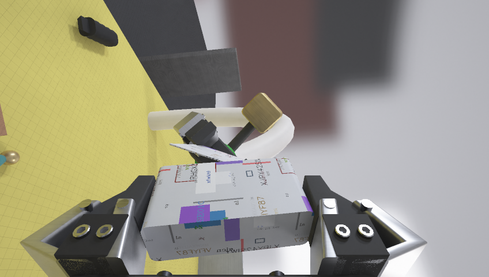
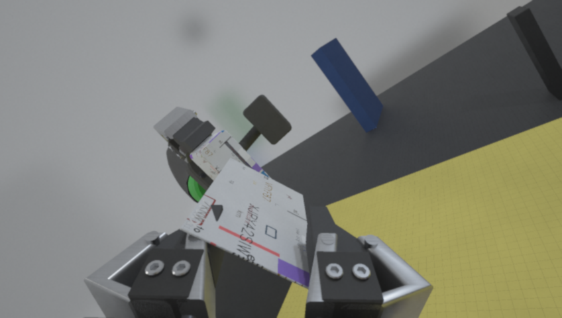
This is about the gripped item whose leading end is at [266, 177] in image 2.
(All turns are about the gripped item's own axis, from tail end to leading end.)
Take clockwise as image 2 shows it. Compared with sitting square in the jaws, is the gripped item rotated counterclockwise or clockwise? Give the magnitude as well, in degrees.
Clockwise, 28 degrees
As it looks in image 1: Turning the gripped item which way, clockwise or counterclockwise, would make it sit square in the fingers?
Clockwise
